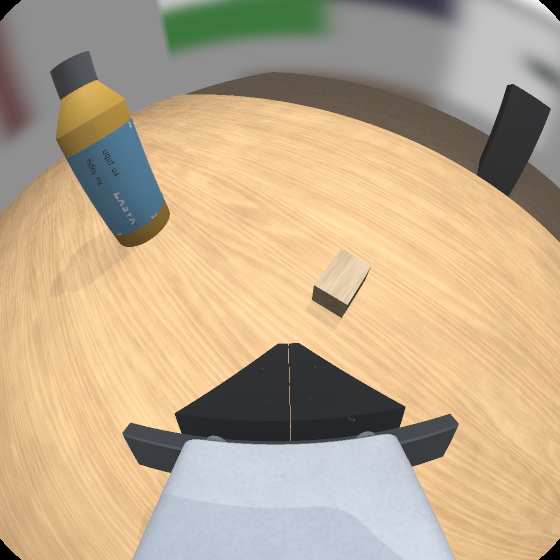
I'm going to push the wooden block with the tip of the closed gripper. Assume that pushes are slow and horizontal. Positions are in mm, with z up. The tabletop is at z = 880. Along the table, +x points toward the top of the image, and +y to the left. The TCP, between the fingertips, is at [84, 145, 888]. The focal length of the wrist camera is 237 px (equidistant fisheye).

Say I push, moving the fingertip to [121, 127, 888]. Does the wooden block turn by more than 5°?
Yes.

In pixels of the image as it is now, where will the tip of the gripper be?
[320, 289]

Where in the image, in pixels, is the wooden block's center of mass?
[341, 282]

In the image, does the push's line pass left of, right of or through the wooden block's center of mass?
Left of it

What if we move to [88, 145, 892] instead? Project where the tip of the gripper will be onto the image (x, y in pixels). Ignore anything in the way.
[288, 346]

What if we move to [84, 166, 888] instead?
[246, 355]
